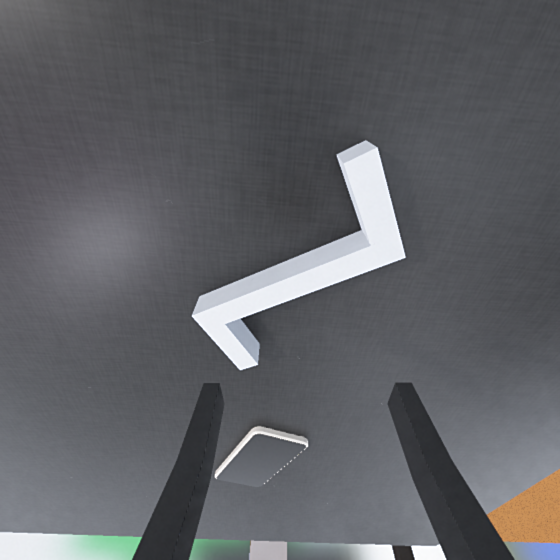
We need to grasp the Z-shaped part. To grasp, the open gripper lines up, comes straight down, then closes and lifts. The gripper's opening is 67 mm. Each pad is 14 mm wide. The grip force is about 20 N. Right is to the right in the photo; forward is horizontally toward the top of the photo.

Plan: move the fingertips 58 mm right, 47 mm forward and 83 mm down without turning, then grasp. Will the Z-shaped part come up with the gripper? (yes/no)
yes

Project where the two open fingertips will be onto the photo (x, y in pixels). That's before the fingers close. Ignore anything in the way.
[344, 206] and [467, 204]

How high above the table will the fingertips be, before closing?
12 mm
